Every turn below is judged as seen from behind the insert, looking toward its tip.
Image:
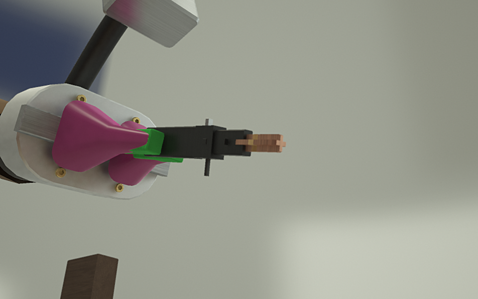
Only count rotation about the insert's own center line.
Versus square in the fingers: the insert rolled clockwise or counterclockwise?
Clockwise
